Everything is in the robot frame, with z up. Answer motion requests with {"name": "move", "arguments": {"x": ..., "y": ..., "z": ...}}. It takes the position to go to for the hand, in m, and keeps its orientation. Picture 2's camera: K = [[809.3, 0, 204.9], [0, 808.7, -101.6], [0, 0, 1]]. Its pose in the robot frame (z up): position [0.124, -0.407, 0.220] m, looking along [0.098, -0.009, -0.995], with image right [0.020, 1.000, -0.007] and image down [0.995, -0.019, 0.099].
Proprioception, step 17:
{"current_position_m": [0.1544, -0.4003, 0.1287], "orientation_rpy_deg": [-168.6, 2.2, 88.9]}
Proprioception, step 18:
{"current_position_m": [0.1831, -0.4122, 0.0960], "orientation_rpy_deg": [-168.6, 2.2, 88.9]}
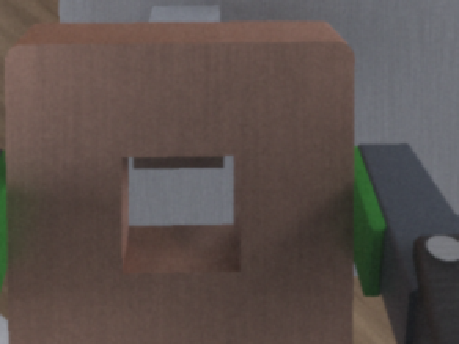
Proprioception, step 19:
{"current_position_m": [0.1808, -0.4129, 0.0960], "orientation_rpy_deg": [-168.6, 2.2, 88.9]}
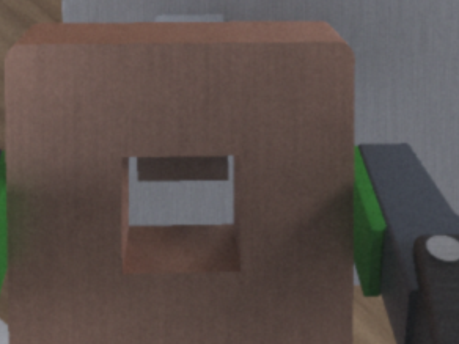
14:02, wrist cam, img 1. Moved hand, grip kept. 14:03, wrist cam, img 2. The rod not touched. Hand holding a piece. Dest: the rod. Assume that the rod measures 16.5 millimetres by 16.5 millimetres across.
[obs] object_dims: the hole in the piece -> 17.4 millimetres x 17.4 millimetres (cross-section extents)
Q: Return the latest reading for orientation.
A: [-168.6, 2.2, 88.9]
